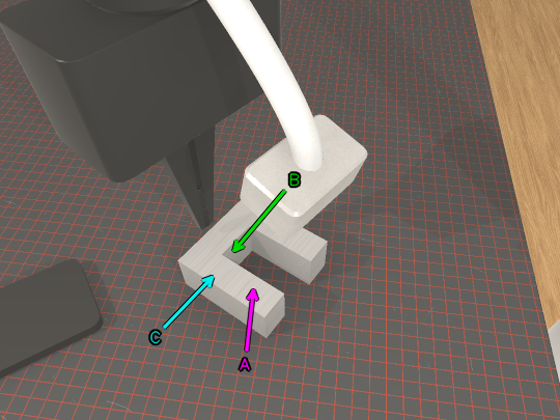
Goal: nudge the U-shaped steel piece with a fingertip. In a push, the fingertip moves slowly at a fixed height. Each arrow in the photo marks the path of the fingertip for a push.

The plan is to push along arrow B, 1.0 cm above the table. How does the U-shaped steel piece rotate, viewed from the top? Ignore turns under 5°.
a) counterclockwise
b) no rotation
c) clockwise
a
